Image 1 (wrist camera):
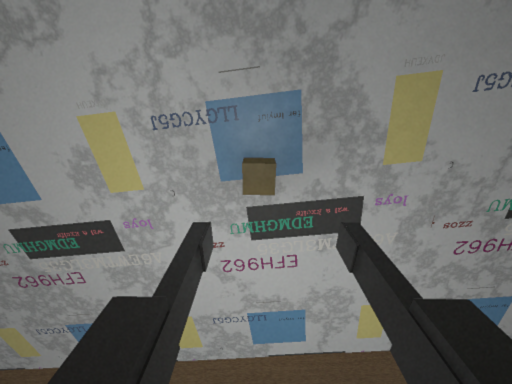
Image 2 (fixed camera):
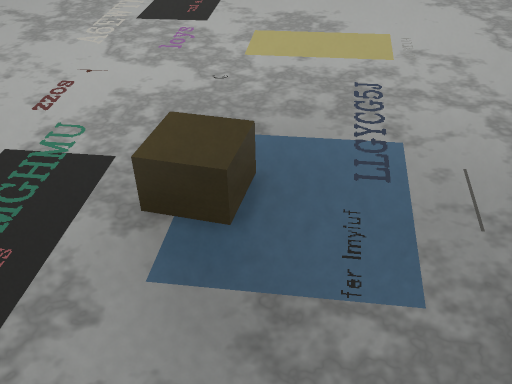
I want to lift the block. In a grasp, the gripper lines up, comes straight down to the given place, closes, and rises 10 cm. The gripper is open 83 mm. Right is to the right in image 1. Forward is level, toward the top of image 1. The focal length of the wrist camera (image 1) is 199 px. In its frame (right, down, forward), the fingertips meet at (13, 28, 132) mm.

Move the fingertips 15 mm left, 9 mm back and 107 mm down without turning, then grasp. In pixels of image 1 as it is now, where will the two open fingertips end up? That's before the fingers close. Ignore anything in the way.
(219, 185) and (290, 185)

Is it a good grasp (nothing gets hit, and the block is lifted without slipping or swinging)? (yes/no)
yes
